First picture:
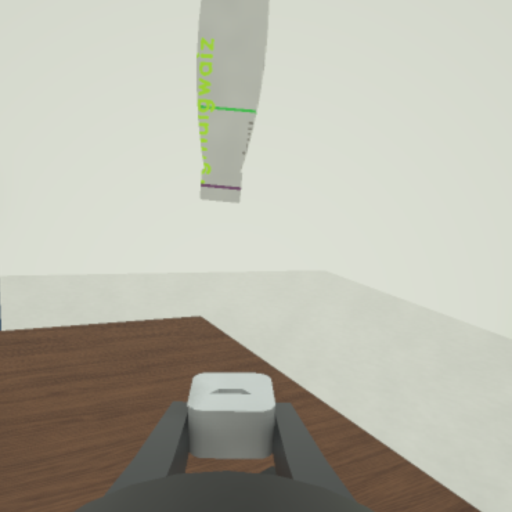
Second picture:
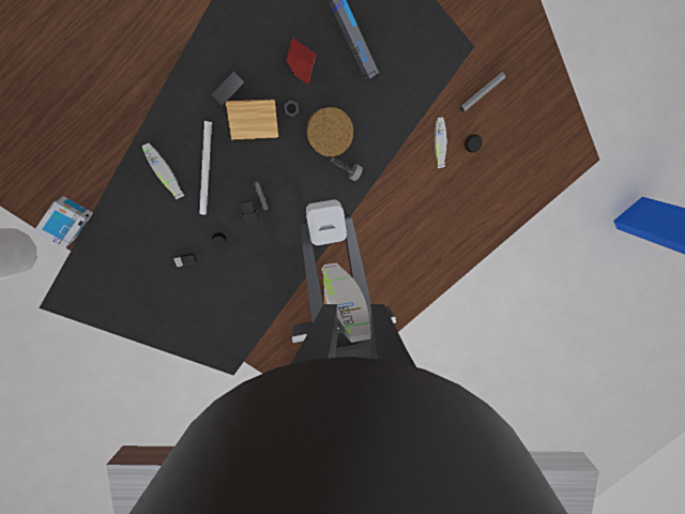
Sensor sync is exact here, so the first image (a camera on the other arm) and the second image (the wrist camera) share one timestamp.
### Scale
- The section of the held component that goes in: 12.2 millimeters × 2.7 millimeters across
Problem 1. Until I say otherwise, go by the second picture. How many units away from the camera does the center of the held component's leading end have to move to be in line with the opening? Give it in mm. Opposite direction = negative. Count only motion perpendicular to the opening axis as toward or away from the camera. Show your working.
The second picture: tip at [330, 265], opening at [326, 227]
The first picture: tip at [220, 201], opening at [230, 391]
Let g be the gap along the axis, d the offset away from the second picture's camera, and s the offset to the right in the second picture
s ≈ -3.8 mm
In the second picture it looks 24.4 mm out along the axis: 0.34 g + 0.94 d + 0.02 s = 24.4
In the first picture it looks 57.3 mm out along the axis: 0.9 g - 0.44 d + 0.02 s = 57.3
Solving: g = 65.0 mm, d = 2.5 mm
So: -2.5
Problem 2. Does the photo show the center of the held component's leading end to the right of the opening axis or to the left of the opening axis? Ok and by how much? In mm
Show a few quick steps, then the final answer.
Tip at [330, 265], opening at [326, 227]
Gap along the axis ≈ 64.9 mm
Pushed straight in, it lands at [322, 230]
Its miss has a component of 4.7 px to the left
Scale that way ≈ 1.24 px/mm
Offset = 4.7 / 1.24 = 3.8 mm
So: left, 3.8 mm
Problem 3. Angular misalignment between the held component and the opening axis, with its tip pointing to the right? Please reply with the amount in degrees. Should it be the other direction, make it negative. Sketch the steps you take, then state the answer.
Tip at [330, 265]
50 mm back along its center line: [347, 305]
If it were straight, that would be at [339, 307]
The difference has a component of 7.8 px to the right
At about 1.94 px/mm, that's 7.8 / 1.94 = 4.0 mm
Its back end leans asin(4.0 / 50) = 5° that way, so its tip points to the left
So: -5
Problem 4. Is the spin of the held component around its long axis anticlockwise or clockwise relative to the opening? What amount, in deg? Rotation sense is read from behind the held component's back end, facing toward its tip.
clockwise, 5°
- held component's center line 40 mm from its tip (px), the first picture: [232, 52]
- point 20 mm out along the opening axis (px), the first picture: [231, 338]
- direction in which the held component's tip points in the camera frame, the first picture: [-0.09, 0.95, 0.31]
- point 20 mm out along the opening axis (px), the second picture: [329, 236]
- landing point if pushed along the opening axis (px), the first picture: [220, 394]
